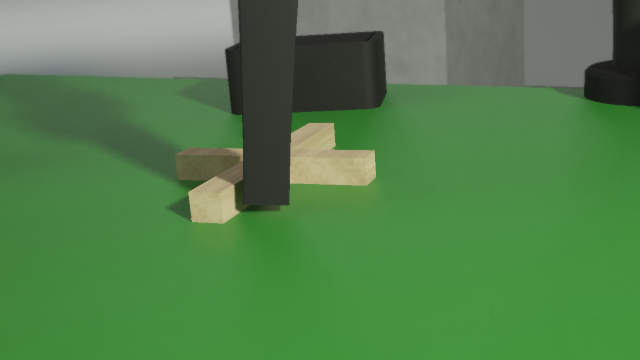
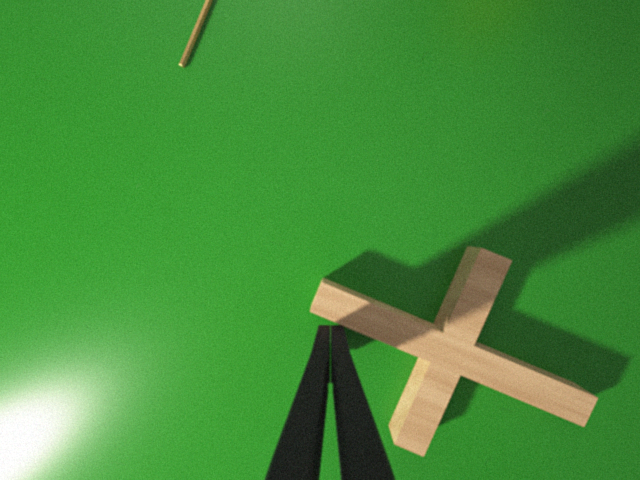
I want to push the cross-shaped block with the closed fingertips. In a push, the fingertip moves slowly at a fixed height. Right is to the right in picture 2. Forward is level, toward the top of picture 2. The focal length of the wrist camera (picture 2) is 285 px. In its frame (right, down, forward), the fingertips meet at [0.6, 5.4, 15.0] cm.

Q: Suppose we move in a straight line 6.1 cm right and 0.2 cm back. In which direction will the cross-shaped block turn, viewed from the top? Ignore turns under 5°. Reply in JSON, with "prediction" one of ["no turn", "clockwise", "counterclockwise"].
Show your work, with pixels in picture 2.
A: The push goes from [330, 343] to [448, 348].
In picture 2, it goes mostly right.
The center of mass is at [446, 348].
The push's line passes through the center of mass.
Pushing right, through the center of mass, slides it with almost no turn.
Answer: {"prediction": "no turn"}
